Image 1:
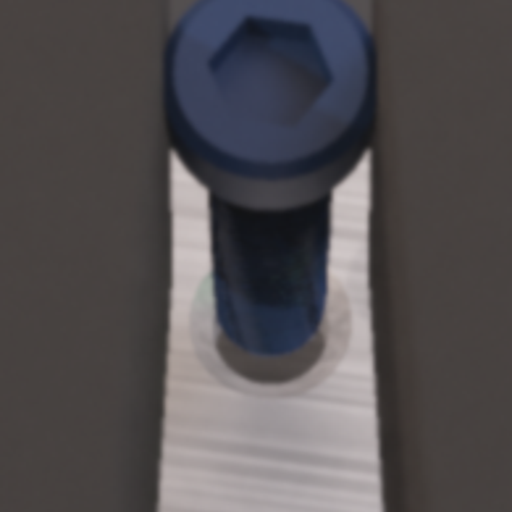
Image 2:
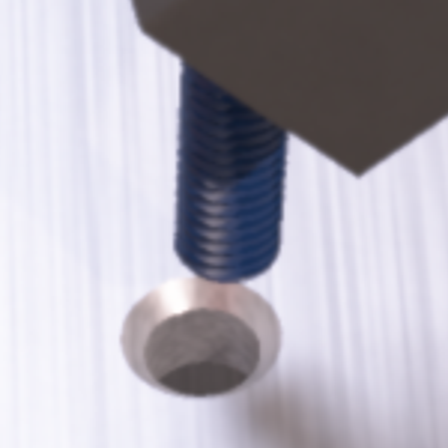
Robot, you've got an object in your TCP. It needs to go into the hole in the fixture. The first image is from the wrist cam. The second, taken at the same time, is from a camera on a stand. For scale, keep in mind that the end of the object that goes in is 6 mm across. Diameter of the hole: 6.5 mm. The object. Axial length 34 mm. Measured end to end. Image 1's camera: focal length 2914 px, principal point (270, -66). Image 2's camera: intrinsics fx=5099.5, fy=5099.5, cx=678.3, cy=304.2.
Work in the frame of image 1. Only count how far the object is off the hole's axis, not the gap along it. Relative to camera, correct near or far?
Far
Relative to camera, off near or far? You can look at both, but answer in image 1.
Near
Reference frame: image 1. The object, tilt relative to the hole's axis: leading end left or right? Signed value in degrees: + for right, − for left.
0
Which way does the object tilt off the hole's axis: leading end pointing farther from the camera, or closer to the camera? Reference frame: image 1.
farther
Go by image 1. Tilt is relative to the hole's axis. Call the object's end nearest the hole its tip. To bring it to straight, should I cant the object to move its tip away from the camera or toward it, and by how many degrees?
Tip toward the camera, 3°
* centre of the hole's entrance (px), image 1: (270, 321)
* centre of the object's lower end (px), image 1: (270, 304)
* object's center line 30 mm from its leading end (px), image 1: (270, 106)
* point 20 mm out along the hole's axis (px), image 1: (270, 183)
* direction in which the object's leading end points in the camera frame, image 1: [0.00, 0.40, 0.92]
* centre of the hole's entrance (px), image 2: (201, 337)
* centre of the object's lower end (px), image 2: (227, 246)
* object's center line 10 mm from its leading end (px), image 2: (234, 118)
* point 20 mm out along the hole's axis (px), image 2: (191, 87)
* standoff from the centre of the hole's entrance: 7.1 mm
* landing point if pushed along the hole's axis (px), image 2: (230, 332)
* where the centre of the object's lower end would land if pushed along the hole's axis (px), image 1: (270, 349)
